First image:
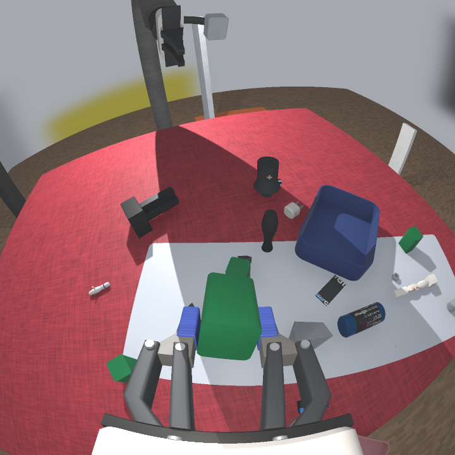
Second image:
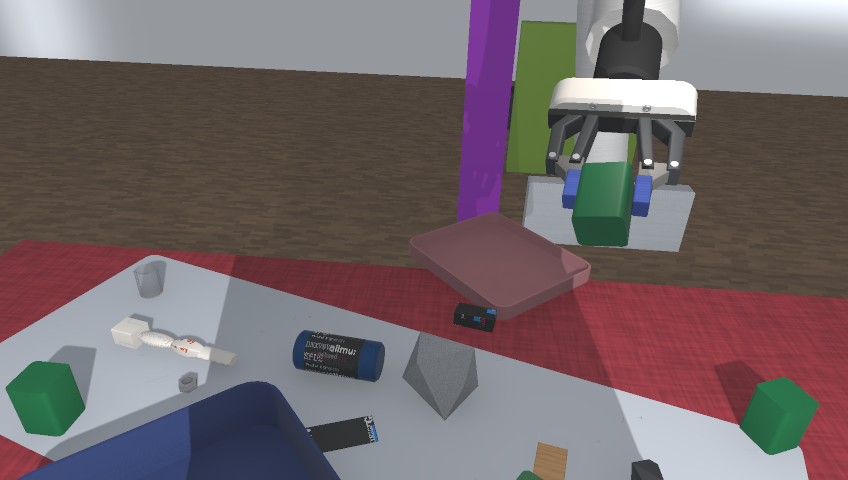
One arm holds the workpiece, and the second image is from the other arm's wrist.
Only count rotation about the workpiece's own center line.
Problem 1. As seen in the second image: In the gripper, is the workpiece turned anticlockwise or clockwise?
Anticlockwise
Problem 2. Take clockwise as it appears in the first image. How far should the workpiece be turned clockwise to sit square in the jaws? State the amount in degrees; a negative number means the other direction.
-10
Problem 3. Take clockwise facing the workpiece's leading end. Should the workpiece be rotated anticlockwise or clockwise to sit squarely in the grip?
Clockwise
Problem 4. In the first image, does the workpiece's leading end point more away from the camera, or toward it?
Away
